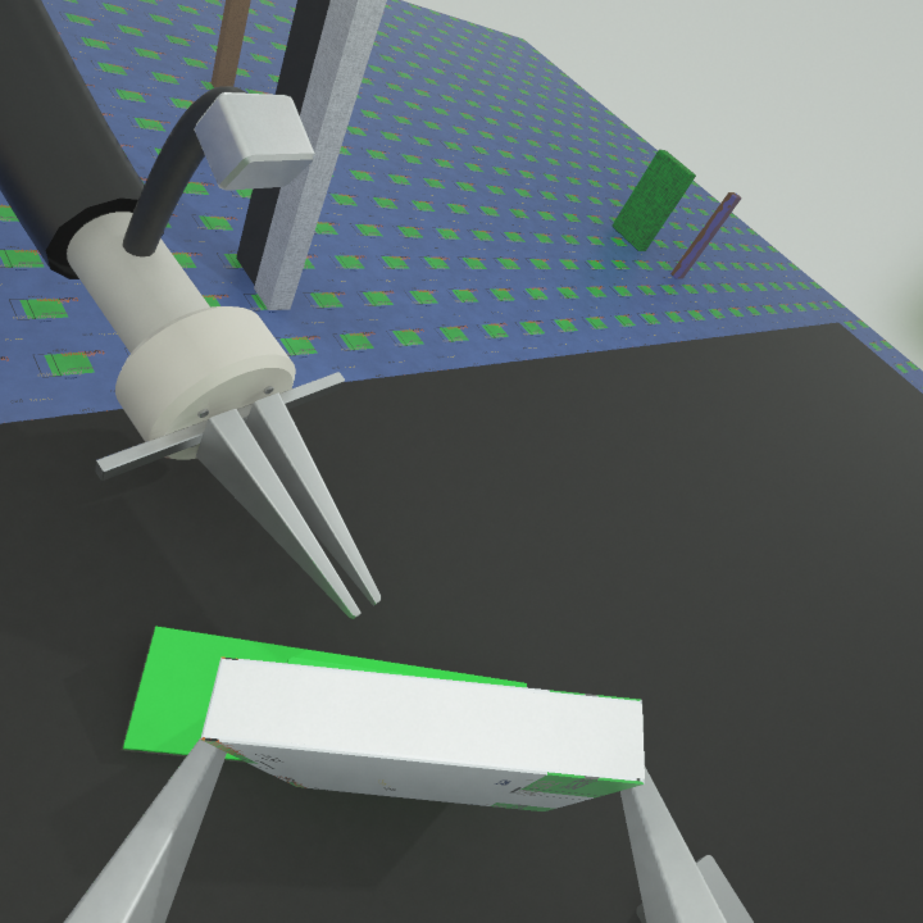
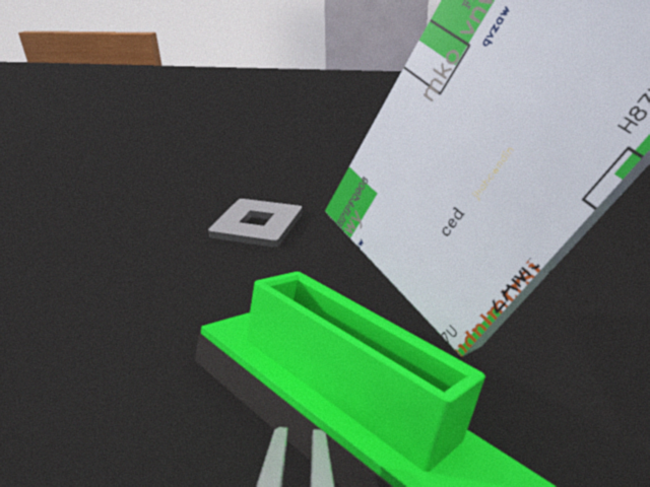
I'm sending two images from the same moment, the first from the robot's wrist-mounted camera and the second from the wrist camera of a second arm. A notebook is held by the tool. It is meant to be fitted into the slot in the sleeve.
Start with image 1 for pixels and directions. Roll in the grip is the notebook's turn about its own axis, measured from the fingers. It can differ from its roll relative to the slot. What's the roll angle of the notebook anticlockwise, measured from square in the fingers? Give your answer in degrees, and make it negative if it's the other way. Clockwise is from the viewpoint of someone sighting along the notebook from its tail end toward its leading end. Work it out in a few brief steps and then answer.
Across its leading end, its midline runs from (302, 762) to (543, 786)
Square in the fingers, that would run from (301, 766) to (543, 782)
So it's rolled about 2° clockwise
So: -2
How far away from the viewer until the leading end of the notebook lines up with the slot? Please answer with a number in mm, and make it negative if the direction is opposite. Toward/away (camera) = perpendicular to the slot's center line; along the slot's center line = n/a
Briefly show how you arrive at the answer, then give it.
Image 1: leading end at (422, 774), slot at (408, 711)
Image 2: leading end at (397, 274), slot at (358, 323)
Let g be the gap along the axis, d the offset away from image 1's camera, and s the offset downward in image 1
s ≈ 22.8 mm
In image 1 it looks -2.0 mm out along the axis: 0.36 g + 0.93 d - 0.1 s = -2.0
In image 2 it looks 24.2 mm out along the axis: 0.89 g + 0.1 d + 0.44 s = 24.2
Solving: g = 16.6 mm, d = -6.1 mm
So: 6.1
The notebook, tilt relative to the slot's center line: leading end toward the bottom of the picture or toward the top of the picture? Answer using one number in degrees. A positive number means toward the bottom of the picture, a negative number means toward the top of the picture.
7
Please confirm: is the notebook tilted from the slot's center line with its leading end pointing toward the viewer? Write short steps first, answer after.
Leading end at (422, 774)
50 mm back along its center line: (424, 759)
If it were straight, that would be at (483, 764)
The difference has a component of 51.8 px toward the viewer
At about 3.1 px/mm, that's 51.8 / 3.1 = 16.7 mm
Its tail end leans asin(16.7 / 50) = 20° that way, so its leading end points away from the viewer
So: no
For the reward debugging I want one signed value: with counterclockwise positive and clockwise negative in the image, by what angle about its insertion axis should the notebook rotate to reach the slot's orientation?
2°
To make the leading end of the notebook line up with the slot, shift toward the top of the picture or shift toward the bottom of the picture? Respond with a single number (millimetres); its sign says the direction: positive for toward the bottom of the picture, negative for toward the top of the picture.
-22.8
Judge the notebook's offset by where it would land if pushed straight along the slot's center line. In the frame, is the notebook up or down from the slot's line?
It's down from the line in the frame.
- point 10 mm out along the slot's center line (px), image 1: (417, 707)
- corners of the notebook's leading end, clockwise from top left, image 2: (325, 212), (347, 210), (480, 346), (461, 356)
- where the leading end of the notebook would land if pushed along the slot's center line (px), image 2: (388, 309)
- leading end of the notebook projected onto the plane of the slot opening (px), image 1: (407, 777)
